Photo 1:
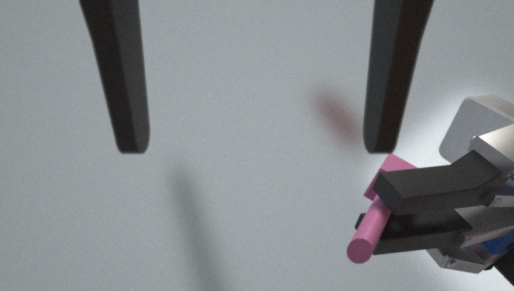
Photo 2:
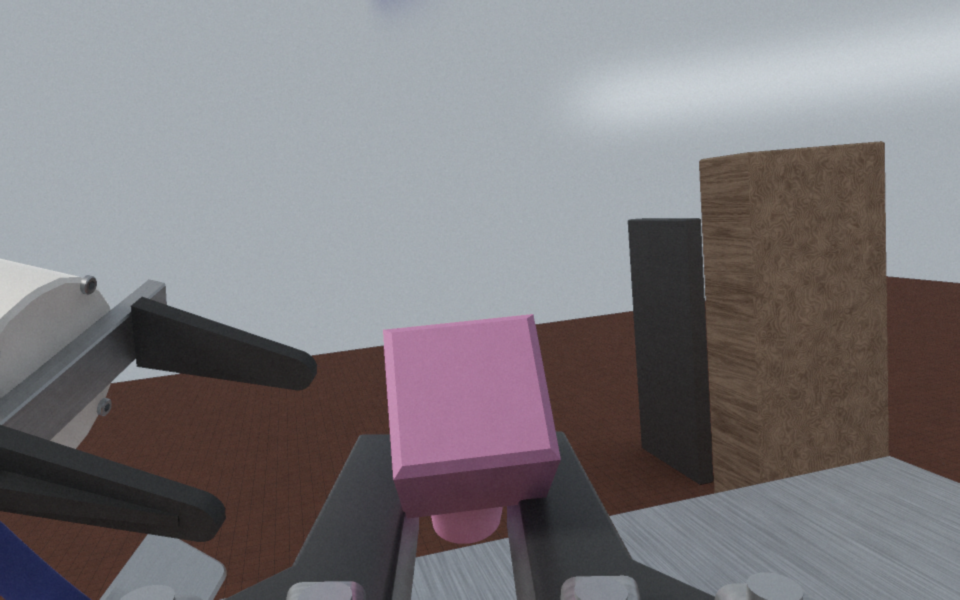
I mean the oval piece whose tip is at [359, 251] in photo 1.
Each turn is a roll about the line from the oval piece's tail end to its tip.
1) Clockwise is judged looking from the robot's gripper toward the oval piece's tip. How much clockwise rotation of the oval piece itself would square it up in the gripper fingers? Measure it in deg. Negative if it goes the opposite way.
6

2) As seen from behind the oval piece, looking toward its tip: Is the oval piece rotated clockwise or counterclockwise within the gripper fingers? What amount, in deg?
6 degrees counterclockwise

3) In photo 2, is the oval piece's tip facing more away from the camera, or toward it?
Away

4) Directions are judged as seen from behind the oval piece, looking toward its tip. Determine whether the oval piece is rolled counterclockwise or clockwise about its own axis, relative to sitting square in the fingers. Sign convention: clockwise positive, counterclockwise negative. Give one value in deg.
-6

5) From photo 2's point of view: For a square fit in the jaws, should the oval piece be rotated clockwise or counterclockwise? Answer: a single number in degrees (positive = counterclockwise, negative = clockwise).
-6
